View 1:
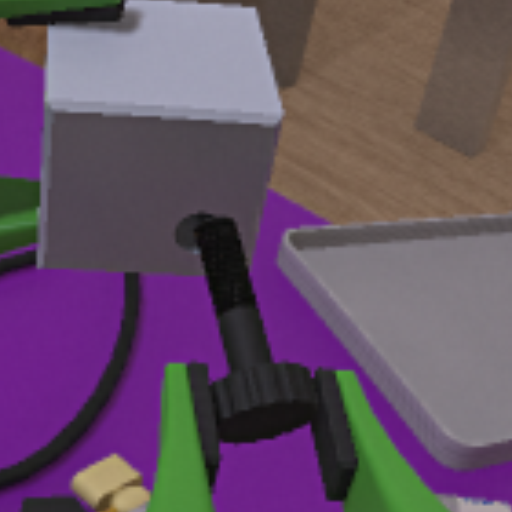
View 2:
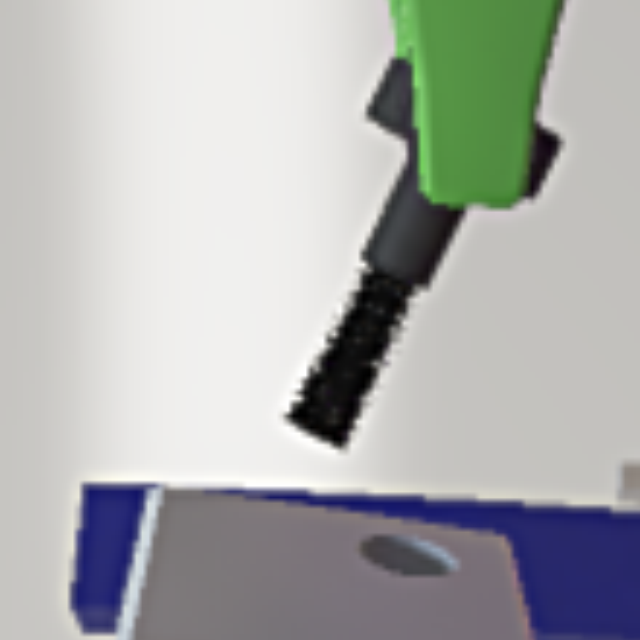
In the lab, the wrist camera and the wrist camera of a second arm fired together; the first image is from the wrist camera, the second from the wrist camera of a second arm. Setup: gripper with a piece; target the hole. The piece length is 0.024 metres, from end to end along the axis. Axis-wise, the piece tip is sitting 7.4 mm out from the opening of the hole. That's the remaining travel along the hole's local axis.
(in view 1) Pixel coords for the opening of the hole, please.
[200, 233]

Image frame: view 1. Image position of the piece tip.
[214, 226]

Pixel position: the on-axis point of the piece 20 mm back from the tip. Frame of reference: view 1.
[256, 386]

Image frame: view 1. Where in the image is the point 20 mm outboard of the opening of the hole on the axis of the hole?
[214, 350]

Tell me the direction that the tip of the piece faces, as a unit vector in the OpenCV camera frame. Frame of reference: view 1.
[-0.15, -0.91, 0.39]

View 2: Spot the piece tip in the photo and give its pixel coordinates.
[314, 434]

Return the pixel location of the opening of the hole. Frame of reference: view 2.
[407, 555]

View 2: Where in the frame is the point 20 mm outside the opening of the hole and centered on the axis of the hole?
[456, 263]

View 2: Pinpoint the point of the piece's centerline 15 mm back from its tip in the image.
[416, 227]

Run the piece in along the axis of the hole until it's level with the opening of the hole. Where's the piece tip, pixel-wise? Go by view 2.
[298, 539]

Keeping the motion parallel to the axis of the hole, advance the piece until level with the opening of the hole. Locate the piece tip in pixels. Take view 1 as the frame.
[209, 186]

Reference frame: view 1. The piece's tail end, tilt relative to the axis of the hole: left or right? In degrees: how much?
right, 6.7 degrees

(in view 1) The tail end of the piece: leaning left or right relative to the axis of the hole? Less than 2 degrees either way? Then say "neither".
right

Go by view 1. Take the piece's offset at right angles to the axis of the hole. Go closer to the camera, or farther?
Farther.

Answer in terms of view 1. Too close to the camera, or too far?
Too close.

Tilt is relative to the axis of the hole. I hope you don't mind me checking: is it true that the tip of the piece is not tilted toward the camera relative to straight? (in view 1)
No

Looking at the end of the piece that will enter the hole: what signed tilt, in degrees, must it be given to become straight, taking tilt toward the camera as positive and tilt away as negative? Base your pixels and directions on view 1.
-21.0°

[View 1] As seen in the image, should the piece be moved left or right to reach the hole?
Left

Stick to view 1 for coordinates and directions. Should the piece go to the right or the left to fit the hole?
It should go to the left.
